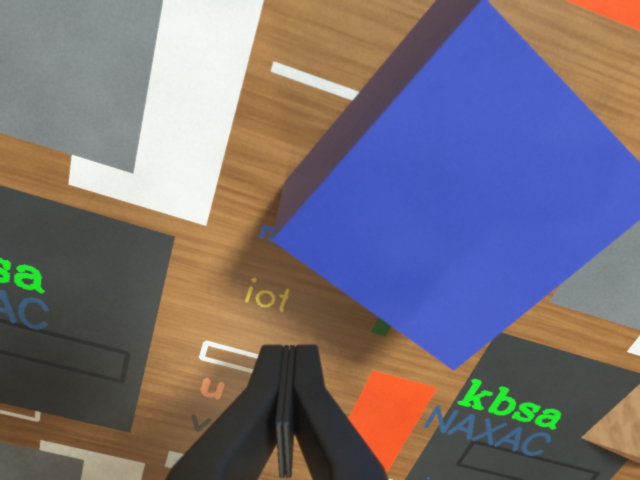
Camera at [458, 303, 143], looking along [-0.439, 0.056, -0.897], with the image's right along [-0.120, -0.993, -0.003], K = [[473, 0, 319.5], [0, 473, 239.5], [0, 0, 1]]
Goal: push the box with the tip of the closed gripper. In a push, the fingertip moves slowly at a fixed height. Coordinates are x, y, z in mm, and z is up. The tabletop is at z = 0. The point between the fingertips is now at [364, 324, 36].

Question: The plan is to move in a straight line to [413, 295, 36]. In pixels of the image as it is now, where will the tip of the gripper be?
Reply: [378, 204]

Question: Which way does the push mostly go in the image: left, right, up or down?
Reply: up

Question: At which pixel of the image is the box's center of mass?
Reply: [445, 187]

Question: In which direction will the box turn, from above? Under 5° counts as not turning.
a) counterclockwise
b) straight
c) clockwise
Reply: c

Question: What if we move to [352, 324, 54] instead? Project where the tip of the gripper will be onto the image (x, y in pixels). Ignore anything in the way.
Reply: [292, 449]

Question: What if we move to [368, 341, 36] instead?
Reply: [231, 365]

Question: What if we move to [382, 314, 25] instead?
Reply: [314, 294]
